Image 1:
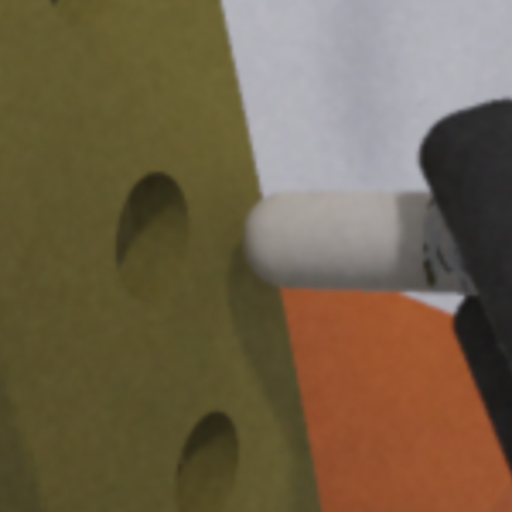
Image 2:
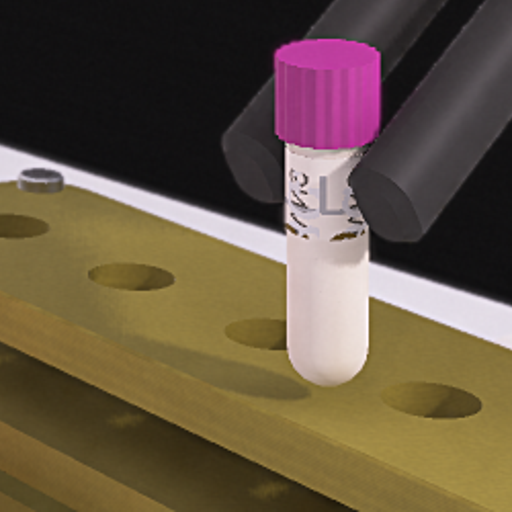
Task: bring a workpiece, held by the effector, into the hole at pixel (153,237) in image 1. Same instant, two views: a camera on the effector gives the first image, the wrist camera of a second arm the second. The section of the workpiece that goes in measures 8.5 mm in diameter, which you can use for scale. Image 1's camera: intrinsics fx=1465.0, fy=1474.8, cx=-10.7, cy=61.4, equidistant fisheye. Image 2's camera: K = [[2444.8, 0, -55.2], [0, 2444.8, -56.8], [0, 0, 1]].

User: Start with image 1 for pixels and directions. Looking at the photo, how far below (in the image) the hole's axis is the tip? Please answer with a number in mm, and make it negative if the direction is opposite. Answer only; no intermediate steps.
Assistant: -0.8
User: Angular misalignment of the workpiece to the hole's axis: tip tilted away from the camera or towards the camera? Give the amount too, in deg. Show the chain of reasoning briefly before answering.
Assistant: Tip at [247, 238]
10 mm back along its center line: [353, 240]
If it were straight, that would be at [349, 248]
The difference has a component of 4.0 px away from the camera
At about 5.12 px/mm, that's 4.0 / 5.12 = 0.8 mm
Its tail end leans asin(0.8 / 10) = 5° that way, so its tip points towards the camera
Answer: Towards, 5°
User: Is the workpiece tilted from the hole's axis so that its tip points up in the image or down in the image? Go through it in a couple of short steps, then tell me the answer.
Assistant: Tip at [247, 238]
10 mm back along its center line: [353, 240]
If it were straight, that would be at [349, 248]
The difference has a component of 8.9 px up in the image
At about 11.98 px/mm, that's 8.9 / 11.98 = 0.7 mm
Its tail end leans asin(0.7 / 10) = 4° that way, so its tip points down in the image
Answer: Down
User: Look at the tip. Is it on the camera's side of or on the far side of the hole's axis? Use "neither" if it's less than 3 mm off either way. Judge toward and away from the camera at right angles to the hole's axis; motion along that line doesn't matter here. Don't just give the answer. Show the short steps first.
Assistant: Image 1: tip at [247, 238], hole at [153, 237]
Image 2: tip at [327, 381], hole at [431, 400]
Let g be the gap along the axis, d the offset away from image 1's camera, and s the offset downward in image 1
s ≈ -0.8 mm
In image 1 it looks 8.1 mm out along the axis: 0.83 g + 0.55 d = 8.1
In image 2 it looks -10.8 mm across the axis (right is positive): -0.96 d - 0.27 s = -10.8
Solving: g = 2.2 mm, d = 11.5 mm
Answer: Far side
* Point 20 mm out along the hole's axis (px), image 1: [375, 261]
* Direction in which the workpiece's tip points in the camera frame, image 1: [-0.82, 0.04, 0.58]
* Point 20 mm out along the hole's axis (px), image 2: [444, 218]
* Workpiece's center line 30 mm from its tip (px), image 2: [327, 112]
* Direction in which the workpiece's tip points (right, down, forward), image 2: [0.04, 0.97, 0.26]
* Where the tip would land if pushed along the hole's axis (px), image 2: [326, 401]
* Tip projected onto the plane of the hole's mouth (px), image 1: [225, 236]
